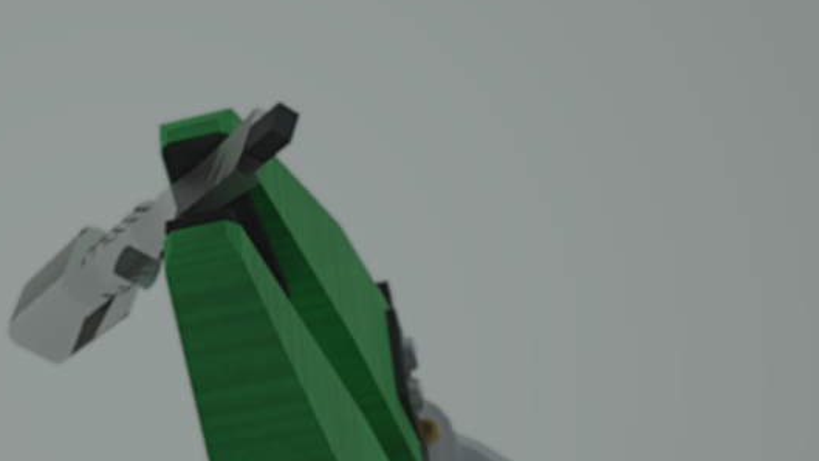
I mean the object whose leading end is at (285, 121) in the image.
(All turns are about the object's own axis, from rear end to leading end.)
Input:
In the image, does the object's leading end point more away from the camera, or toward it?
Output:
toward

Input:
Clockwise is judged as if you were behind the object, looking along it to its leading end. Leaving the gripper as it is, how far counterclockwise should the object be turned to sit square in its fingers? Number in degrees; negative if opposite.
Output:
-14

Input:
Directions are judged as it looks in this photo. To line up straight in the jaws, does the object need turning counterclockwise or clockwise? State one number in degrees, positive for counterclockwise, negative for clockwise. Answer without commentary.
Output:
14
